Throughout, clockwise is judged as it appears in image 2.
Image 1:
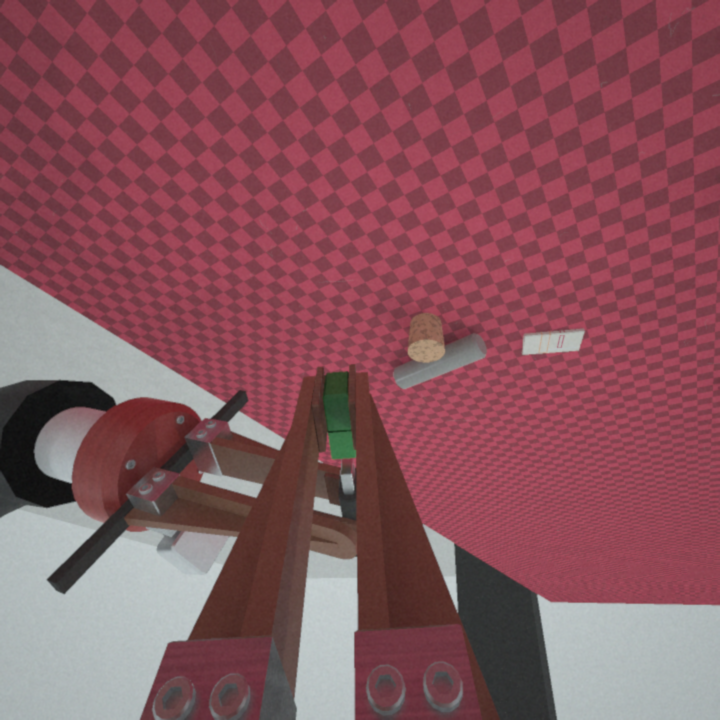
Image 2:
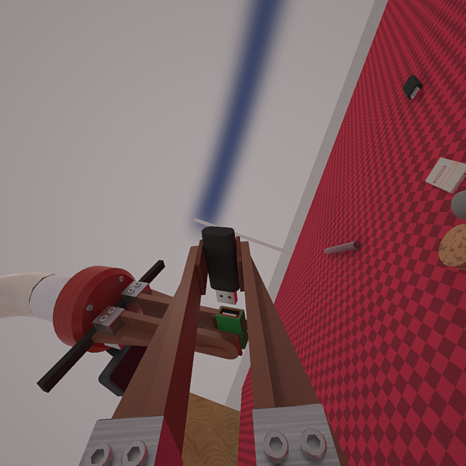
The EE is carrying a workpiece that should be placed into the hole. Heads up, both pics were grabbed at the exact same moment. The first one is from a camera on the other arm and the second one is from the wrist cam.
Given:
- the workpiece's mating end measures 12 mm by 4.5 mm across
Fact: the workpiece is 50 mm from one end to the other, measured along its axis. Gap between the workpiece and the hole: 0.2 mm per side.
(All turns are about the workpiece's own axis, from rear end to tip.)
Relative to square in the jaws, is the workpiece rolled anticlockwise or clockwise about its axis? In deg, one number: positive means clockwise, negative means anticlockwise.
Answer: 20
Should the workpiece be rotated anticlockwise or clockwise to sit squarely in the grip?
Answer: Anticlockwise
